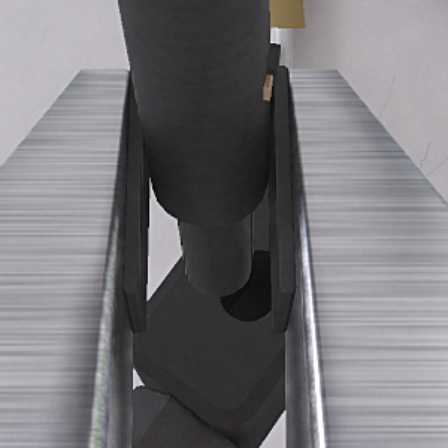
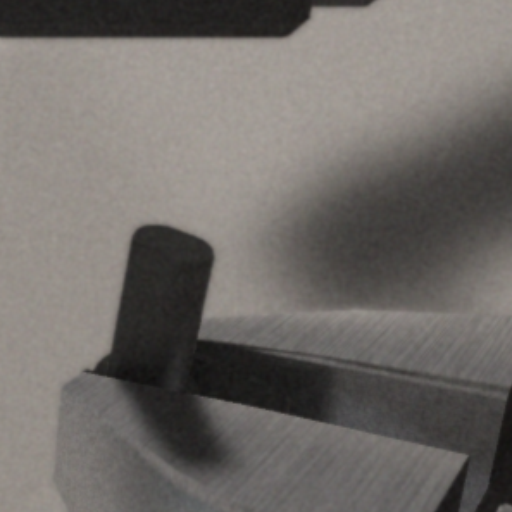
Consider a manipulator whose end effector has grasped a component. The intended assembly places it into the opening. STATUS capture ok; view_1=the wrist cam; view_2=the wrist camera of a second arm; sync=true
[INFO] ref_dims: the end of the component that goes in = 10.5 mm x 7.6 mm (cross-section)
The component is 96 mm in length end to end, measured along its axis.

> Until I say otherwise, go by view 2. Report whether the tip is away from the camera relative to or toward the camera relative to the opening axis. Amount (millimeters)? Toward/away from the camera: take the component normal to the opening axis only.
Away, 1.2 mm

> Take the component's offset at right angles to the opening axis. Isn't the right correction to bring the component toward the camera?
Yes

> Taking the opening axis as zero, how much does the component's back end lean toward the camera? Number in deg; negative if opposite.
-5

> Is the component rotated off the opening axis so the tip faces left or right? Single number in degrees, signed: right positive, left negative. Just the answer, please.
9

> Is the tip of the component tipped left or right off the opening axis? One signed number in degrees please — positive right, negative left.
9

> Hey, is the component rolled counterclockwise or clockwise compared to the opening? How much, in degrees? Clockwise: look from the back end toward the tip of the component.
Counterclockwise, 29°

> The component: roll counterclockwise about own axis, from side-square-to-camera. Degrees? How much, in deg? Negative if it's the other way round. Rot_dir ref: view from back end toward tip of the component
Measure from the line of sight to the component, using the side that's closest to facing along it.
18

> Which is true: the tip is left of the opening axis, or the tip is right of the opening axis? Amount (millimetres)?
Right, 5.0 mm

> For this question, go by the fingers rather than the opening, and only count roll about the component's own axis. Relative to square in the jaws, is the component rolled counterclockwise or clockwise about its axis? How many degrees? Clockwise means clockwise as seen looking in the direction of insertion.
Clockwise, 8°
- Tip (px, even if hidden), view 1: [220, 256]
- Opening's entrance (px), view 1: [253, 284]
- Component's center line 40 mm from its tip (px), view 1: [200, 47]
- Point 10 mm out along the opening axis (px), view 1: [252, 264]
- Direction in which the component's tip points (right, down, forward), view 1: [0.05, 0.55, 0.83]
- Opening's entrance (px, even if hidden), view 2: [134, 25]
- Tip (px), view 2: [173, 242]
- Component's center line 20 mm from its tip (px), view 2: [146, 379]
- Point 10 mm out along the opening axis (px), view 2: [133, 110]
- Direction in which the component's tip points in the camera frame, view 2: [0.14, -0.93, -0.35]
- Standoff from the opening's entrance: 26.7 mm
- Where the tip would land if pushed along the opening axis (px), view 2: [179, 23]
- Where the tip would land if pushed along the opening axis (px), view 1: [227, 311]
